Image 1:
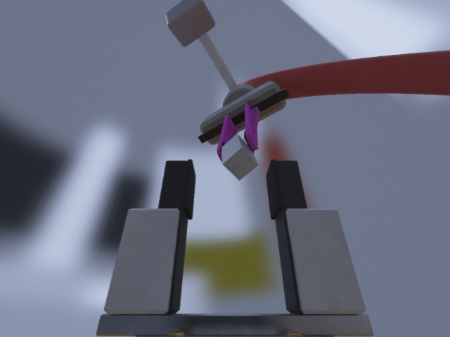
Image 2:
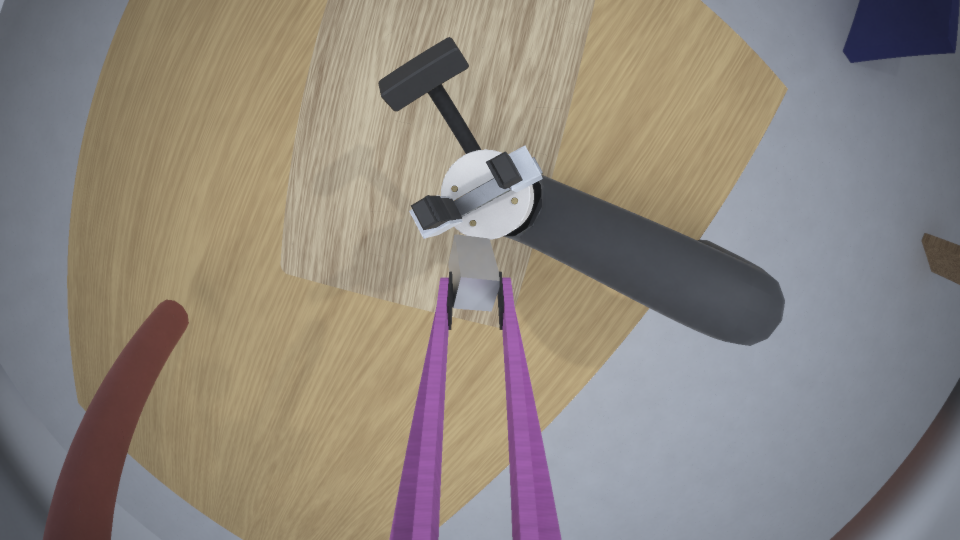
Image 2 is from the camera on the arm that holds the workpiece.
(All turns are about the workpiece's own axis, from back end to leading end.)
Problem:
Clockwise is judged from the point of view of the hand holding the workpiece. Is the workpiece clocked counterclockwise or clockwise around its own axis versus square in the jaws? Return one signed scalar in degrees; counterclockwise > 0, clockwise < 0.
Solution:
-12.5

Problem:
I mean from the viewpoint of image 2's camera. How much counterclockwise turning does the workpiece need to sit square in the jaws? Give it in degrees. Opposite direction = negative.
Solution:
12.5

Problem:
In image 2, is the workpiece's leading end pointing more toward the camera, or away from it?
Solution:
Away
